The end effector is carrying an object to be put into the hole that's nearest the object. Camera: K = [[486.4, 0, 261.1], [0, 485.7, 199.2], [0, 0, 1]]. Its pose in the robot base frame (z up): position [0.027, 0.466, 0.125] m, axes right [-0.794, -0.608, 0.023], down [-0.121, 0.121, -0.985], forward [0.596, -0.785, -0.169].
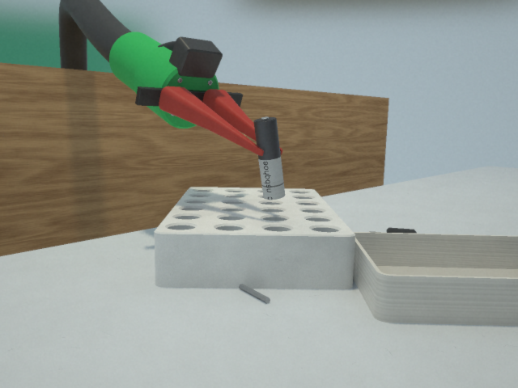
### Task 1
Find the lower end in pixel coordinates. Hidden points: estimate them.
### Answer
(274, 196)

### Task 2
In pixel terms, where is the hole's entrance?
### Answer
(274, 217)

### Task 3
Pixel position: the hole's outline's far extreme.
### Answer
(274, 215)

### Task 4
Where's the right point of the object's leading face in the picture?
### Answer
(285, 195)

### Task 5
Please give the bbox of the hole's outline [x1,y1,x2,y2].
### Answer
[262, 215, 287, 220]

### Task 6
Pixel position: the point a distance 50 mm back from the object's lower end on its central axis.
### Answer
(267, 137)

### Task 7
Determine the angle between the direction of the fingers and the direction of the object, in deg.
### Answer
70°

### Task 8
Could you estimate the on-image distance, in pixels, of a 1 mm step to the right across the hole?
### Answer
1.2

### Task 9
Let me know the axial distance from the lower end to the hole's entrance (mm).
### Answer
17.9 mm

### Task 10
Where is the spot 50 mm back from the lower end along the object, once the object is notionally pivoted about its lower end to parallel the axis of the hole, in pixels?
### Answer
(276, 136)

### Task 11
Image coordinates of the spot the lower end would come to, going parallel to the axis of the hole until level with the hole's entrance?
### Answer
(273, 217)

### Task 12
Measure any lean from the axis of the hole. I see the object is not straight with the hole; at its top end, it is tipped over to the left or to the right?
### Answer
It is tipped to the left.

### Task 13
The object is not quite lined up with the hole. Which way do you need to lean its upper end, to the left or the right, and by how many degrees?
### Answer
To the right, 8°

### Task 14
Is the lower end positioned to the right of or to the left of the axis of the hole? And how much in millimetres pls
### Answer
Left, 1.0 mm

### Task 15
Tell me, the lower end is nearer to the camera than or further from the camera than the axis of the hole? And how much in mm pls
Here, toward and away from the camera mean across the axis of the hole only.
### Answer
Unclear from this view: probably between 3.0 mm nearer and 14.0 mm further. I'd look again from closer, or from another side.

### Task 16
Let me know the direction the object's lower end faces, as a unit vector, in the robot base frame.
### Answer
[-0.02, -0.21, -0.98]

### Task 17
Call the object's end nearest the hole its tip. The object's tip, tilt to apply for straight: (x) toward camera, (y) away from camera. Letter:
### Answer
x

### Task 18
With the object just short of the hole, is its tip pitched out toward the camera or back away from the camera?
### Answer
Back away from the camera

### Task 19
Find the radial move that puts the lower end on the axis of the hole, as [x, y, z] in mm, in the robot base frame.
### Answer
[-1.4, 0.3, 0.0]

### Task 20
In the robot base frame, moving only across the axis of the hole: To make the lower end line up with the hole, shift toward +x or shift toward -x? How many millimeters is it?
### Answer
-x, 1.4 mm
